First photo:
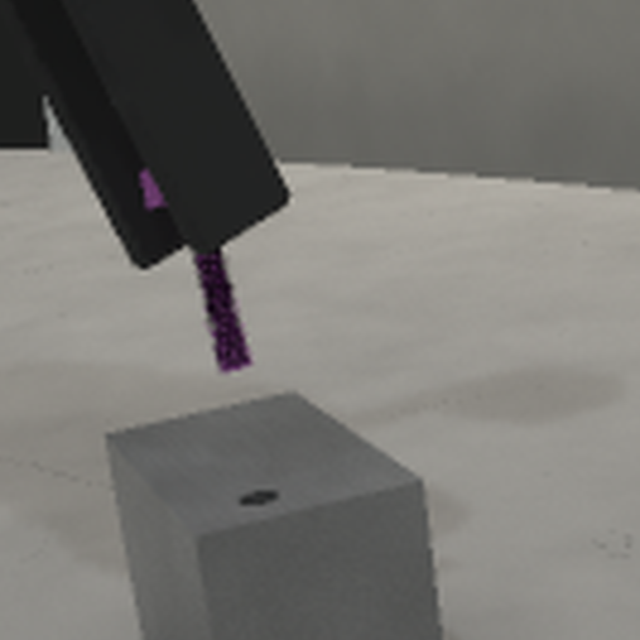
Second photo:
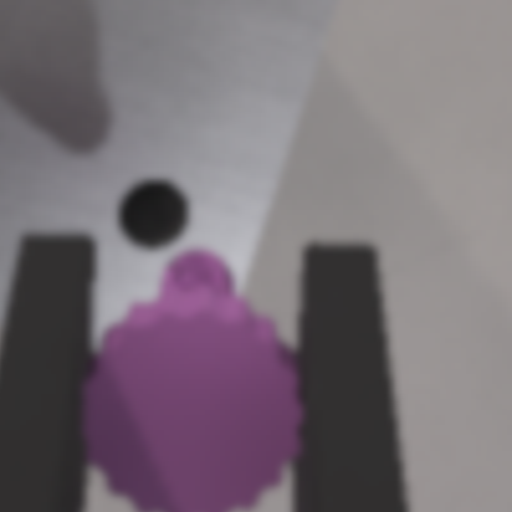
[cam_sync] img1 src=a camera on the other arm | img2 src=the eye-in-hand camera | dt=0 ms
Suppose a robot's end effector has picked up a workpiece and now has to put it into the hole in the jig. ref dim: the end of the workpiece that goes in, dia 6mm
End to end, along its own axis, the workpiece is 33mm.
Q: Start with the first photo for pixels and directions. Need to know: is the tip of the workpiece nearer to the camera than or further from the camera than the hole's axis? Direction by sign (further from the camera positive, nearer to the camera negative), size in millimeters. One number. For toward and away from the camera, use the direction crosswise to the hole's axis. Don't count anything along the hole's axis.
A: -0.3

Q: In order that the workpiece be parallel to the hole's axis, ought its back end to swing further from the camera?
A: no

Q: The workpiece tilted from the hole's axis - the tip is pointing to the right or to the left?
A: right

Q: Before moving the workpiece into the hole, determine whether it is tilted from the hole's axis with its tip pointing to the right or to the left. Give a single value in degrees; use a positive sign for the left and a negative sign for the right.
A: -6
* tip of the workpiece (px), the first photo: (236, 369)
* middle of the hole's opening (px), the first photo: (258, 498)
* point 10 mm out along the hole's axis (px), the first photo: (249, 437)
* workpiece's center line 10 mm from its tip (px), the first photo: (220, 305)
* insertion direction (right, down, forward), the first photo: [0.08, 0.91, 0.40]
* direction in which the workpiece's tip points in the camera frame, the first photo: [0.21, 0.94, 0.26]
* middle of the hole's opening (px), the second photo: (153, 214)
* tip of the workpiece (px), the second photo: (197, 282)
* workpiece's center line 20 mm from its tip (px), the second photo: (194, 358)
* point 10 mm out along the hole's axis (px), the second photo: (173, 241)
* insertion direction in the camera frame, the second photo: [-0.24, -0.18, 0.95]
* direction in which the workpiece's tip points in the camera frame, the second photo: [-0.04, -0.18, 0.98]
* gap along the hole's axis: 21.2 mm
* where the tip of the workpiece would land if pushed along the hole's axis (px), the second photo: (153, 220)
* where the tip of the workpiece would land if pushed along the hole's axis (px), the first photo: (256, 499)
